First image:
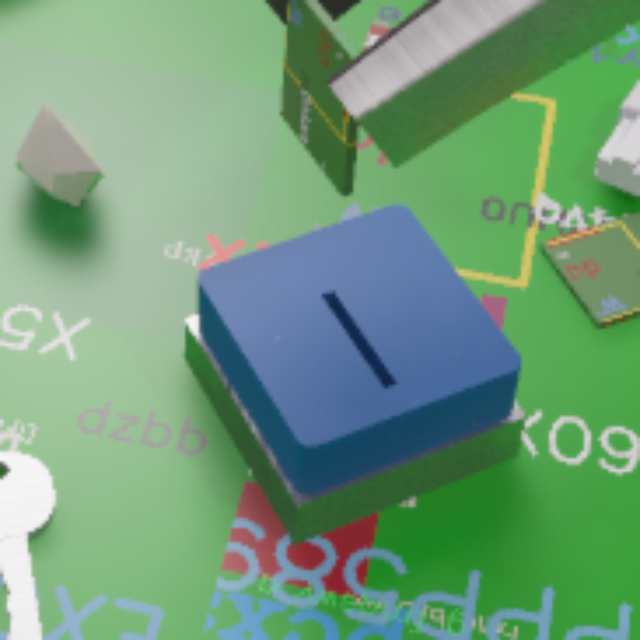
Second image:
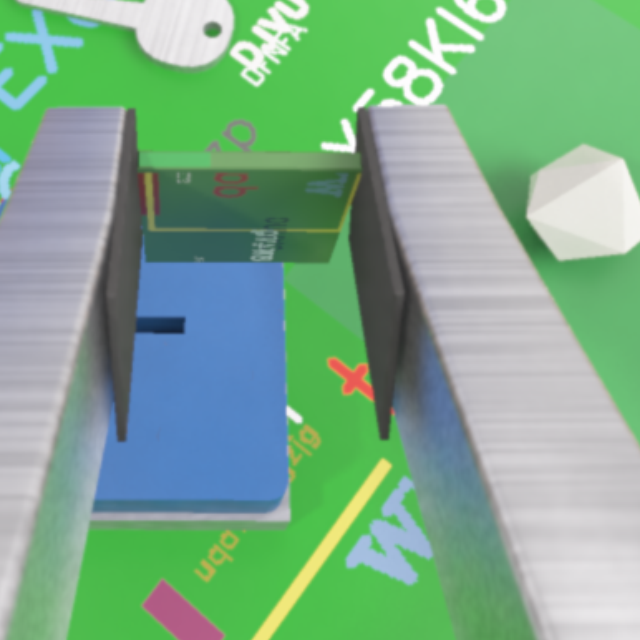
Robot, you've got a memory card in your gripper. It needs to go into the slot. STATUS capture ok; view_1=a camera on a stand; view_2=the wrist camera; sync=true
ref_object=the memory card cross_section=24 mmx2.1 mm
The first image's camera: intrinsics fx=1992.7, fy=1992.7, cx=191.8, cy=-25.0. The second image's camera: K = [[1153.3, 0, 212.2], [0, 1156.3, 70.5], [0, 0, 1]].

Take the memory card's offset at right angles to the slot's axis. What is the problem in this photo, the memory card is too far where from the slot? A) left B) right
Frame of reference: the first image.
A

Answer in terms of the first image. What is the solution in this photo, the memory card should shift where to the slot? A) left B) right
B

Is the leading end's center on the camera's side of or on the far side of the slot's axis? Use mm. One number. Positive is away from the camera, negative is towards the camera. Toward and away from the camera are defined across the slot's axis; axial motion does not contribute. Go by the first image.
16

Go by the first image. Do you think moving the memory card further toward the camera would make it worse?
No

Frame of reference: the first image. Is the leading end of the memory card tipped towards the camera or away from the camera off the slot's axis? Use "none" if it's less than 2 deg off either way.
none
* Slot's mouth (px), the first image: (358, 338)
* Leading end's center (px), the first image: (315, 154)
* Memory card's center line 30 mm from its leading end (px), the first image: (326, 28)
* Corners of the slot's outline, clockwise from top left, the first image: (321, 295), (333, 290), (397, 383), (384, 388)
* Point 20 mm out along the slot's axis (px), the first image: (365, 265)
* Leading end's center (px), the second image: (237, 255)
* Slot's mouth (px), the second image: (105, 324)
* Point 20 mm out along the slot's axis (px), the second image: (94, 284)
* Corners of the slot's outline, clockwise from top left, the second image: (26, 315), (185, 316), (185, 333), (24, 333)
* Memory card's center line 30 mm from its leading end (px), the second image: (249, 167)
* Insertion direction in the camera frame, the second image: [-0.01, 0.47, 0.88]
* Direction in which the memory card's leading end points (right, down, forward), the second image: [-0.02, 0.46, 0.89]
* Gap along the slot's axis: 31 mm
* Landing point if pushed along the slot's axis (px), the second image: (232, 321)
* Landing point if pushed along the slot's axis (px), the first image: (307, 268)

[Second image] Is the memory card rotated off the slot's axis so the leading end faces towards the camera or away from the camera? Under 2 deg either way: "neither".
neither
